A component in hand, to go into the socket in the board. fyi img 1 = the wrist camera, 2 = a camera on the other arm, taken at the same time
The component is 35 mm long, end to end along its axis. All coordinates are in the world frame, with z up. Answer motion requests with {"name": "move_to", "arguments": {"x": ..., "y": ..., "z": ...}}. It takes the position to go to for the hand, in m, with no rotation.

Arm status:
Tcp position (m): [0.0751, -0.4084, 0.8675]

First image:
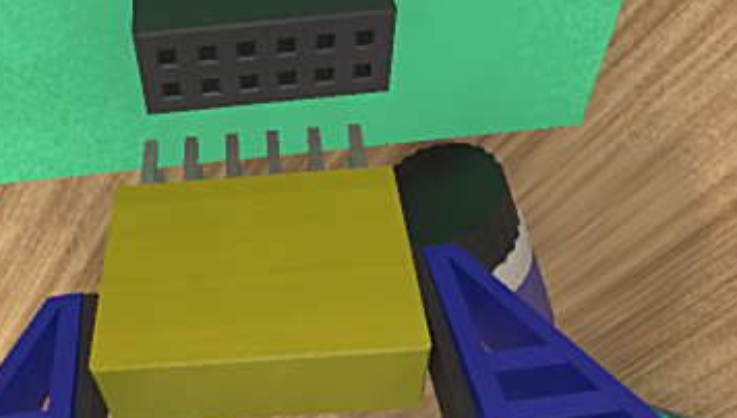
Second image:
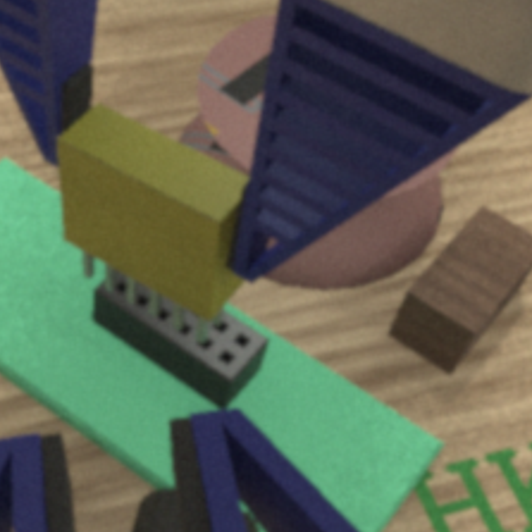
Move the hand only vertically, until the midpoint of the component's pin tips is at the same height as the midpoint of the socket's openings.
{"name": "move_to", "arguments": {"x": 0.0751, "y": -0.4084, "z": 0.8585}}
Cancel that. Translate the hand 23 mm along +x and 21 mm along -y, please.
{"name": "move_to", "arguments": {"x": 0.0981, "y": -0.4294, "z": 0.8675}}
